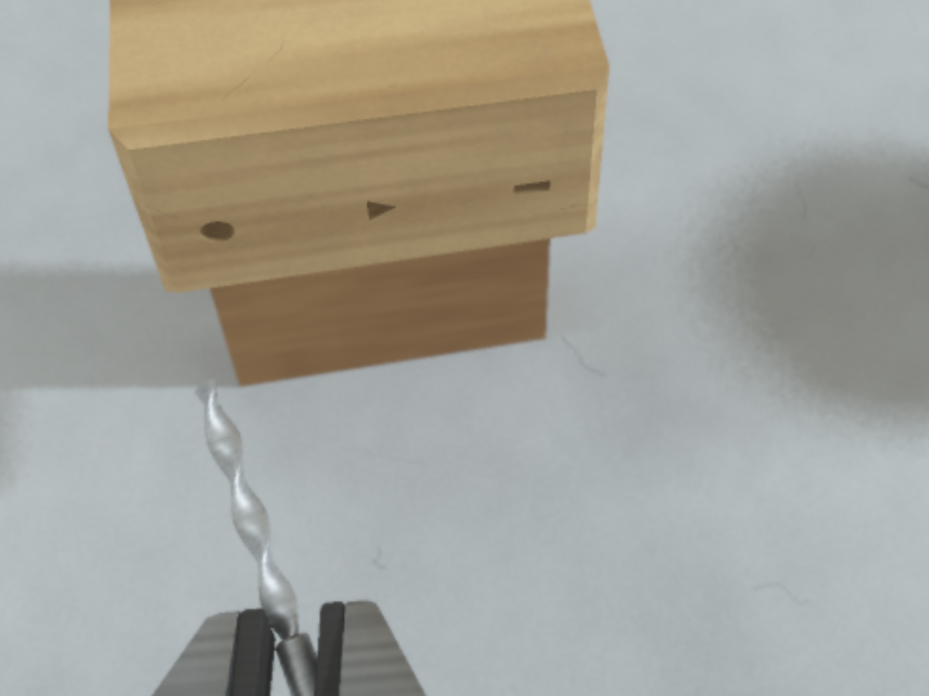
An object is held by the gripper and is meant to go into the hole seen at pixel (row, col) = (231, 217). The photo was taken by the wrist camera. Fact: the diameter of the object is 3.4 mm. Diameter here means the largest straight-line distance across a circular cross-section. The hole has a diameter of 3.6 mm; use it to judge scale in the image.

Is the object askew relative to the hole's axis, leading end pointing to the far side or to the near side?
Near side
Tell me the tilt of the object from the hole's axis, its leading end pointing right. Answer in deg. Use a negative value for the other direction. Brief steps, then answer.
Leading end at (205, 385)
30 mm back along its center line: (301, 670)
If it were straight, that would be at (216, 678)
The difference has a component of 87.4 px right
At about 11.19 px/mm, that's 87.4 / 11.19 = 7.8 mm
Its tail end leans asin(7.8 / 30) = 15° that way, so its leading end points left
=> -15
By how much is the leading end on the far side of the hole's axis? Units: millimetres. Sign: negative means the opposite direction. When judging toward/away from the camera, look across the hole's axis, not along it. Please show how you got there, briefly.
Leading end at (205, 385), hole at (217, 231)
Gap along the axis ≈ 13.1 mm
Pushed straight in, it lands at (201, 281)
Its miss has a component of 48.3 px to the far side
Scale that way ≈ 5.42 px/mm
Offset = 48.3 / 5.42 = 8.9 mm
=> 8.9
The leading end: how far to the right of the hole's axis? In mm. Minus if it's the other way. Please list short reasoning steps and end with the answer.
Leading end at (205, 385), hole at (217, 231)
Gap along the axis ≈ 13.1 mm
Pushed straight in, it lands at (201, 281)
Its miss has a component of 17.5 px left
Scale that way ≈ 9.66 px/mm
Offset = 17.5 / 9.66 = 1.8 mm
=> -1.8
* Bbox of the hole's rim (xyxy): [199, 221, 234, 242]
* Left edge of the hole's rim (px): (199, 233)
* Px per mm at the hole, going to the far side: 5.7
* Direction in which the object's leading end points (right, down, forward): [-0.41, -0.83, 0.38]
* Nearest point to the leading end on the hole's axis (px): (222, 338)
